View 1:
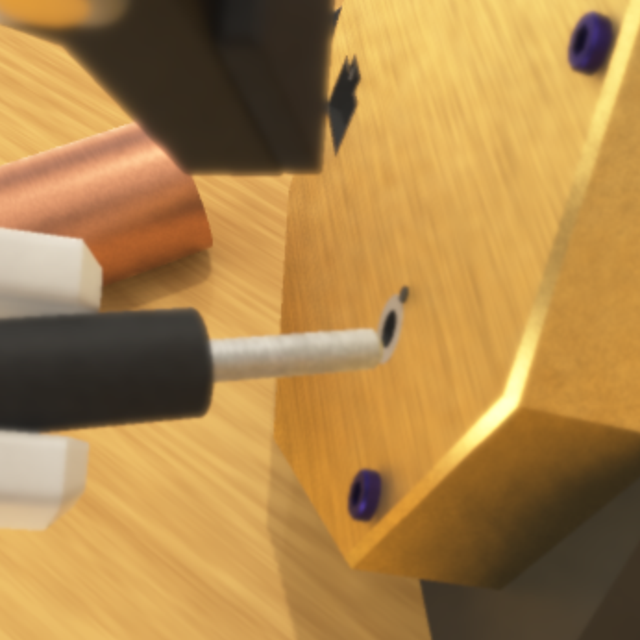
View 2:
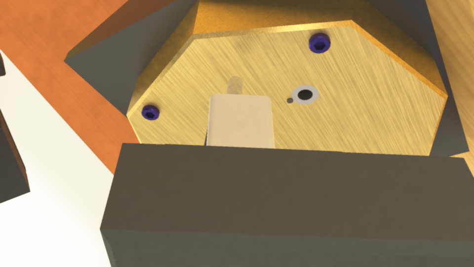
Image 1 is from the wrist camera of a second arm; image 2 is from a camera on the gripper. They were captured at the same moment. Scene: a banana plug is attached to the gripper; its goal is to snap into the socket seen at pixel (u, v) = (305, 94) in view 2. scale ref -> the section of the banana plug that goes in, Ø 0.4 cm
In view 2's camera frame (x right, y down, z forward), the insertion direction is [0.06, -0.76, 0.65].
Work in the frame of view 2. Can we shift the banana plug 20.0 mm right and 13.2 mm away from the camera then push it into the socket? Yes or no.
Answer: No. Tilt the banana plug's rear end 17° away from the camera, pivoting on its tip. Then make that move, and push it straight in.
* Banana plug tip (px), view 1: (377, 348)
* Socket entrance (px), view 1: (389, 329)
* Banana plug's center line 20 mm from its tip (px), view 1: (173, 364)
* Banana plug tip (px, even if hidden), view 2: (235, 81)
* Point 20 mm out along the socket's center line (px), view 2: (308, 145)
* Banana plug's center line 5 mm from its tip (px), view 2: (234, 90)
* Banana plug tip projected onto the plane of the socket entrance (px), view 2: (237, 61)
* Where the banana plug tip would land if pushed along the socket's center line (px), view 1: (457, 366)
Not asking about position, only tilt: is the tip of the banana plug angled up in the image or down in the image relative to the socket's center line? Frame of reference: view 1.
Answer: Up
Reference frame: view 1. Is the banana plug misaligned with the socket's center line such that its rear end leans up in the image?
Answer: No
